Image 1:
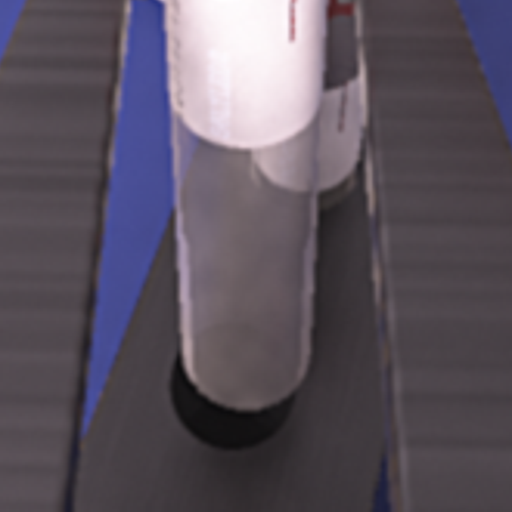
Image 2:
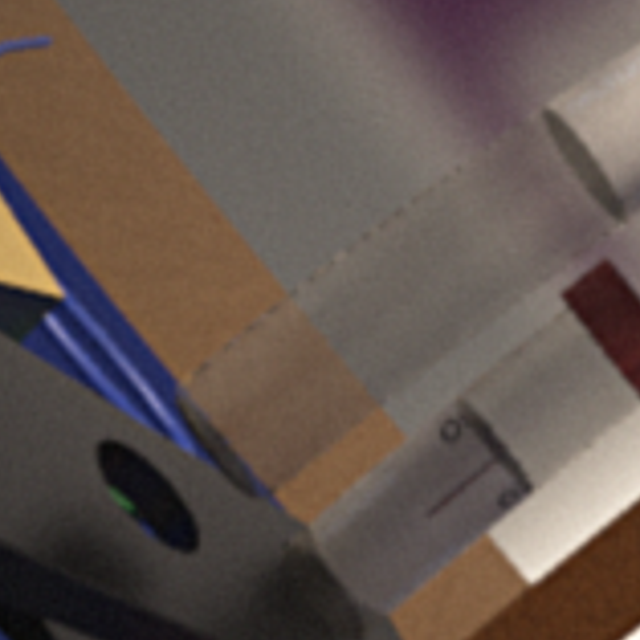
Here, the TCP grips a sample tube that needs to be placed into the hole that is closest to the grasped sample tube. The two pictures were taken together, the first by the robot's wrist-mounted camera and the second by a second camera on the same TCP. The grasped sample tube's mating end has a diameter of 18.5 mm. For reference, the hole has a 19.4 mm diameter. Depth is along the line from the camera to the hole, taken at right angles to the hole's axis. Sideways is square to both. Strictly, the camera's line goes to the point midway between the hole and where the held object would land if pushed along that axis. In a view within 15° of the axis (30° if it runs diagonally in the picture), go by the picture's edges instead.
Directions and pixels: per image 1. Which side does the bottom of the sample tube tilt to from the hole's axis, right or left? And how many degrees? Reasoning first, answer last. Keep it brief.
Bottom at x=246, y=351
50 mm back along its center line: x=246, y=128
If it were straight, that would be at x=250, y=171
The difference has a component of 5.0 px left
At about 8.08 px/mm, that's 5.0 / 8.08 = 0.6 mm
Its tail end leans asin(0.6 / 50) = 1° that way, so its bottom points right
Final answer: Right, 1°
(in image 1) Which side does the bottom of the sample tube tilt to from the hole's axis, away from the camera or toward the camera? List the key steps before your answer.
If it were straight, the sample tube would be seen about 24° from end-on
It's seen about 31° from end-on
Its tail end leans 31 - 24 = 7° away from the camera, so its bottom points toward the camera
Final answer: Toward
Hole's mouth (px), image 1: x=232, y=383
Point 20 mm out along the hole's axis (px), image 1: x=233, y=324
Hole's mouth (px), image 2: x=148, y=495
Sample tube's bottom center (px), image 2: x=216, y=447
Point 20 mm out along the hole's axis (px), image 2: x=257, y=391
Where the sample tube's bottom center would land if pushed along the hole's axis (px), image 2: x=155, y=507
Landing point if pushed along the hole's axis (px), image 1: x=245, y=385
